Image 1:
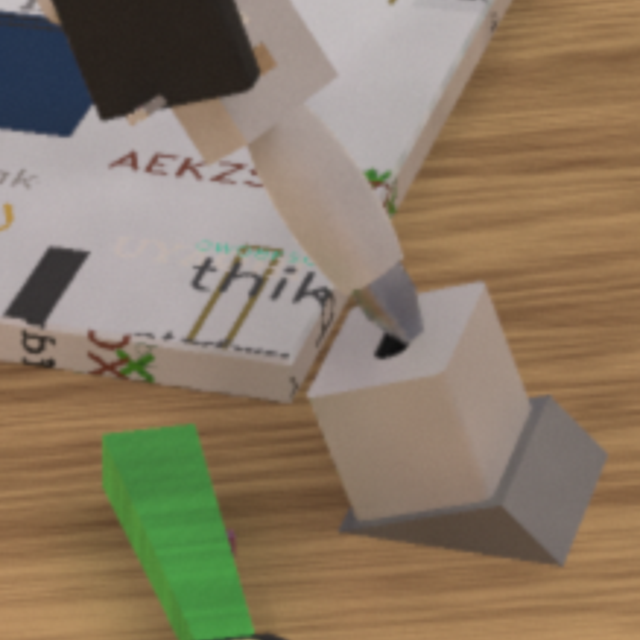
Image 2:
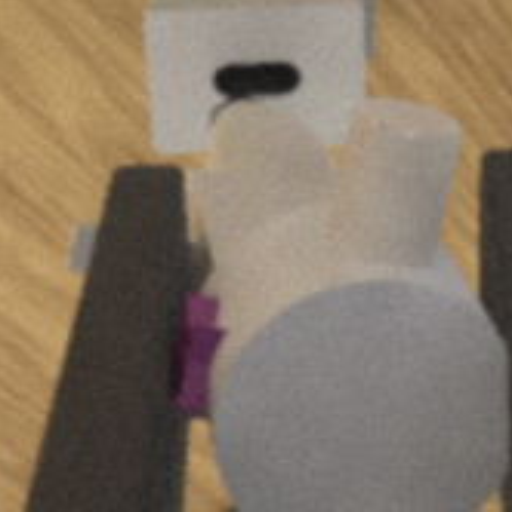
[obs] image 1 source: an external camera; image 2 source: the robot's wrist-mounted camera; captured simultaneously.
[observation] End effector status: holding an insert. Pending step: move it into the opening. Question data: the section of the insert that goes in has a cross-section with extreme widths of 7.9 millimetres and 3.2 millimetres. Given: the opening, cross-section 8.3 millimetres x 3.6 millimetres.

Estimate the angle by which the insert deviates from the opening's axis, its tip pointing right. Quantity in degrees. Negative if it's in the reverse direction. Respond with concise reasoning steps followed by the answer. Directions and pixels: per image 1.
Tip at (414, 337)
30 mm back along its center line: (267, 110)
If it were straight, that would be at (323, 101)
The difference has a component of 56.0 px left
At about 9.36 px/mm, that's 56.0 / 9.36 = 6.0 mm
Its back end leans asin(6.0 / 30) = 12° that way, so its tip points right
So: 12
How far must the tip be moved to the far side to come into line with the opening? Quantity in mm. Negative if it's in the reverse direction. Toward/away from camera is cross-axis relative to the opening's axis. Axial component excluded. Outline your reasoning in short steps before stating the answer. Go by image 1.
Image 1: tip at (414, 337), opening at (396, 339)
Image 2: tip at (243, 105), opening at (256, 79)
Let g be the gap along the axis, d the offset away from image 1's camera, and s the offset to the right in image 1
s ≈ 1.8 mm
In image 1 it looks -0.5 mm out along the axis: 0.91 g + 0.41 d = -0.5
In image 2 it looks -1.2 mm across the axis (right is positive): 0.89 d + 0.46 s = -1.2
Solving: g = 0.5 mm, d = -2.3 mm
So: 2.3
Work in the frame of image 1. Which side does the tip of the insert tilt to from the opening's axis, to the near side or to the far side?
Near side
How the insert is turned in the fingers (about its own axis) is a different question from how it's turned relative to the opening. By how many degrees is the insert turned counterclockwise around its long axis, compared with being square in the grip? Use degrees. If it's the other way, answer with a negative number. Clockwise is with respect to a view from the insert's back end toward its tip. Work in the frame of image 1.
-14
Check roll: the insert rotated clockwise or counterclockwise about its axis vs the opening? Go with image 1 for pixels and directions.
Clockwise
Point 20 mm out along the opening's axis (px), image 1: (336, 183)
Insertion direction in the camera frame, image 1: [0.41, 0.84, 0.35]
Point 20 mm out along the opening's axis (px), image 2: (250, 222)
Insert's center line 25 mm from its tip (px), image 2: (284, 206)
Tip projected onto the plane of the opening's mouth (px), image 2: (244, 102)
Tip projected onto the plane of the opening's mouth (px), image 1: (415, 341)
